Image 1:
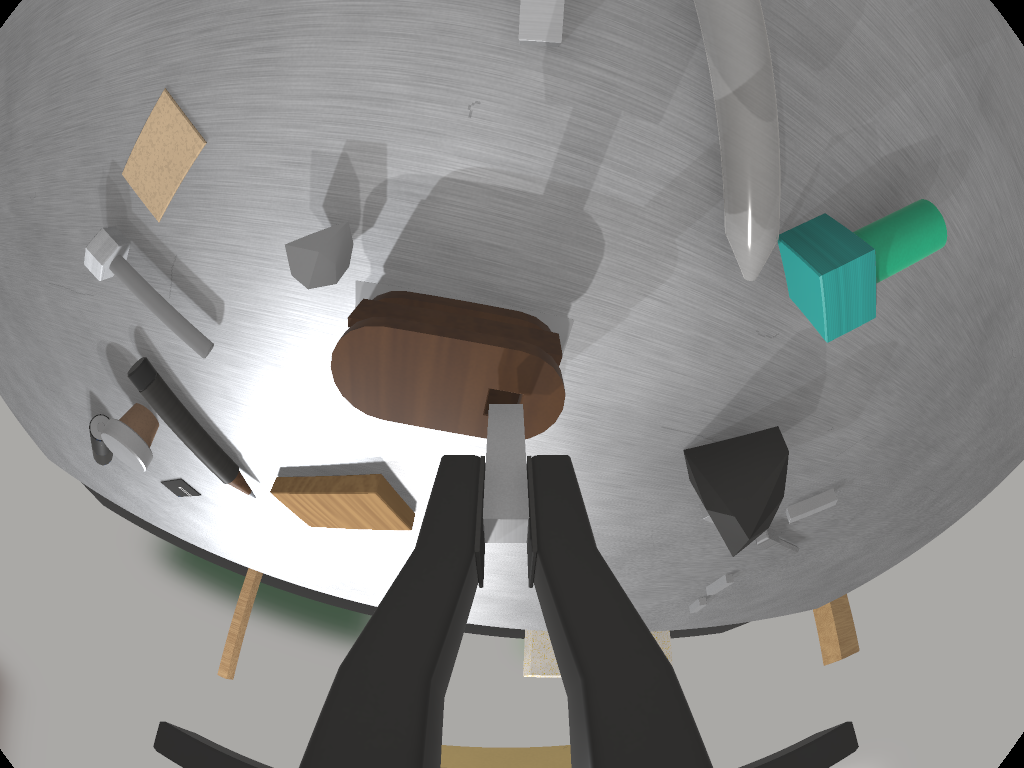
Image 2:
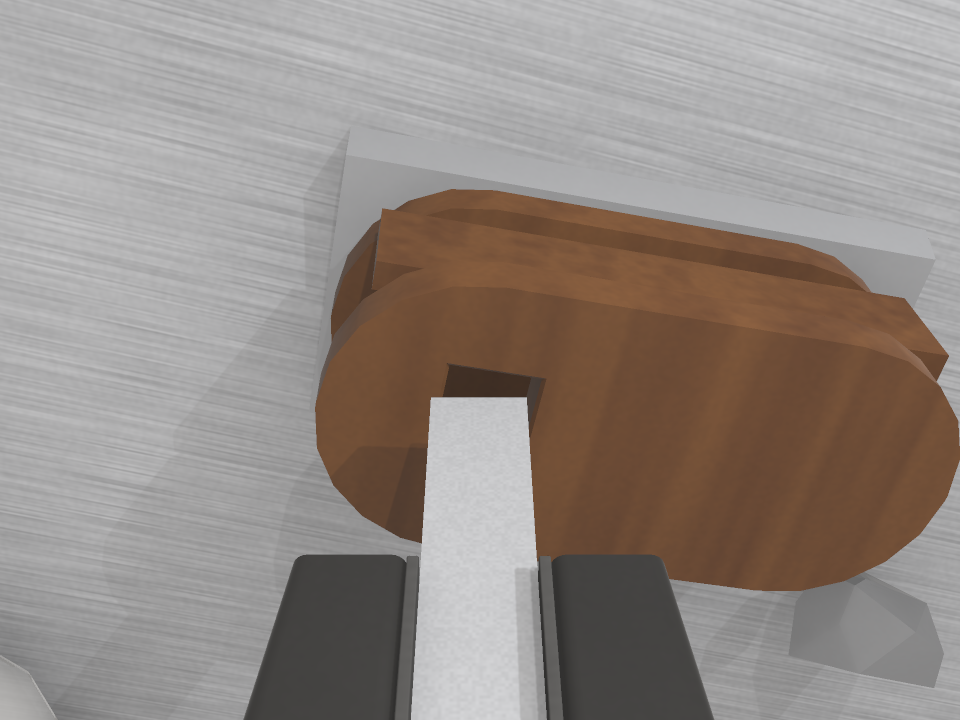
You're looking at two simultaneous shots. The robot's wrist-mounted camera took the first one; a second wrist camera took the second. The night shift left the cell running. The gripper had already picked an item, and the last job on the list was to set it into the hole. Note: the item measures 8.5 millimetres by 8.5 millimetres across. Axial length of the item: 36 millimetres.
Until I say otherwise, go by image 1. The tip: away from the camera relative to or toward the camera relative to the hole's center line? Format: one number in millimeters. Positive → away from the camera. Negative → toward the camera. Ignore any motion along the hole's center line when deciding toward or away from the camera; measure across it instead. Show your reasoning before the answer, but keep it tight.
Image 1: tip at (506, 416), hole at (503, 405)
Image 2: tip at (478, 434), hole at (486, 412)
Let g be the gap along the axis, d the offset away from image 1's camera, and s the offset to the right in image 1
s ≈ 0.9 mm
In image 1 it looks 3.0 mm out along the axis: 0.63 g + 0.78 d - 0.01 s = 3.0
In image 2 it looks 1.9 mm out along the axis: 0.56 g - 0.82 d - 0.08 s = 1.9
Solving: g = 4.2 mm, d = 0.5 mm
Answer: 0.5

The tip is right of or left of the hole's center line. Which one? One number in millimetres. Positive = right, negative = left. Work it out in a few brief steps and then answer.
Tip at (506, 416), hole at (503, 405)
Gap along the axis ≈ 4.2 mm
Pushed straight in, it lands at (506, 406)
Its miss has a component of 3.3 px right
Scale that way ≈ 3.75 px/mm
Offset = 3.3 / 3.75 = 0.9 mm
Answer: 0.9

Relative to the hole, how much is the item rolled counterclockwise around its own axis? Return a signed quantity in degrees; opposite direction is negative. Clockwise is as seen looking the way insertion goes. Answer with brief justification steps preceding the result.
Across its tip, its midline runs from (489, 416) to (522, 416)
Matched to the hole, that would run from (489, 414) to (522, 419)
So it's rolled about 11° counterclockwise
Answer: 11

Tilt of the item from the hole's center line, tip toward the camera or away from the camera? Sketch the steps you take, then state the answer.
If it were straight, the item would be seen about 41° from end-on
It's seen about 38° from end-on
Its back end leans 41 - 38 = 3° toward the camera, so its tip points away from the camera
Answer: away

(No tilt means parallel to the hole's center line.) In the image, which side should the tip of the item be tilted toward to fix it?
Right

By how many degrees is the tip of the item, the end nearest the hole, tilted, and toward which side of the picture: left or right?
2° to the left
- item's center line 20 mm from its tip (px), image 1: (506, 473)
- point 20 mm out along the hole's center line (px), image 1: (500, 460)
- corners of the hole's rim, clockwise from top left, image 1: (489, 389), (522, 395), (515, 419), (484, 414)
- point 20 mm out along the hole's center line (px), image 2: (495, 554)
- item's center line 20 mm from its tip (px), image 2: (478, 595)
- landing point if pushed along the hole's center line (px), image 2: (477, 408)
